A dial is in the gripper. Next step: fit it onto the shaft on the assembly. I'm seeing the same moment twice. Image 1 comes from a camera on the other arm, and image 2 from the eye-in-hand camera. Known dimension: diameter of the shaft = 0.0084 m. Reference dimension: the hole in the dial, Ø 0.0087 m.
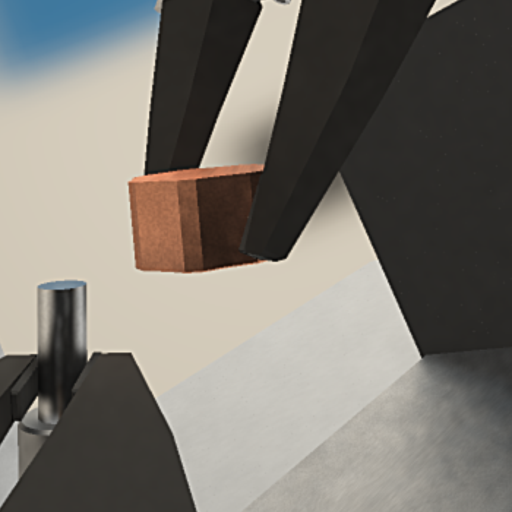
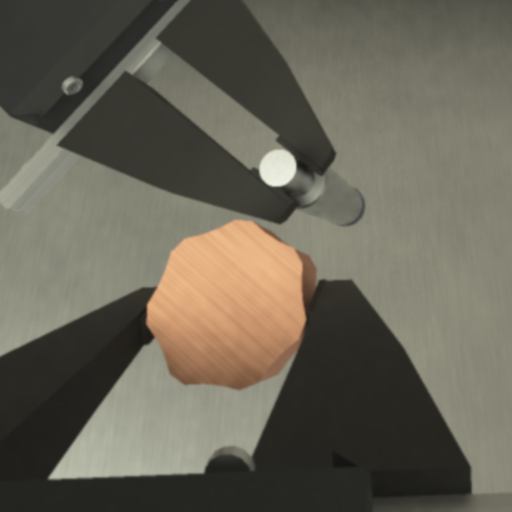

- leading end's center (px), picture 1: (211, 256)
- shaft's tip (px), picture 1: (62, 284)
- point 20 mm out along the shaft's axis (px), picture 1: (61, 171)
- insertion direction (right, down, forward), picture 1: [0.02, 1.00, -0.05]
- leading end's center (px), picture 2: (251, 303)
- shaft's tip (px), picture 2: (277, 167)
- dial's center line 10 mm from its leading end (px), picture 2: (238, 302)
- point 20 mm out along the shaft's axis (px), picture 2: (252, 153)
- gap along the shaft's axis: 2.1 mm
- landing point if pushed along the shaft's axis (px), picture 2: (254, 303)
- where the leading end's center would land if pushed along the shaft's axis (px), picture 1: (211, 267)
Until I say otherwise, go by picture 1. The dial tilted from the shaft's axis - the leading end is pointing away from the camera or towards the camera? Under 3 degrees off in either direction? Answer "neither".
neither
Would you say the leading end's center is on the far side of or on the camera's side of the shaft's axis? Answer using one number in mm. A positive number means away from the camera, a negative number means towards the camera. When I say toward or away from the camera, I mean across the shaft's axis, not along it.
10.2
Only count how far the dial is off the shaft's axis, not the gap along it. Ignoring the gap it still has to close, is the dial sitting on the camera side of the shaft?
No
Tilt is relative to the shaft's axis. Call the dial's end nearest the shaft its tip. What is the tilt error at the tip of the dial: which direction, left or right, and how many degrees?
Right, 4°
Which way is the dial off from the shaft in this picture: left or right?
right
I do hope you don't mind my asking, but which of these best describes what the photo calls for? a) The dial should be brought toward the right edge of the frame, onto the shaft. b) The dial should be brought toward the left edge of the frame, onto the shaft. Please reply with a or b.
b
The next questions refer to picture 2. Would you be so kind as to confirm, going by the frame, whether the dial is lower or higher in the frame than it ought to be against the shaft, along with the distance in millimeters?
Lower, 29.3 mm
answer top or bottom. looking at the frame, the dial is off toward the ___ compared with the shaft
bottom
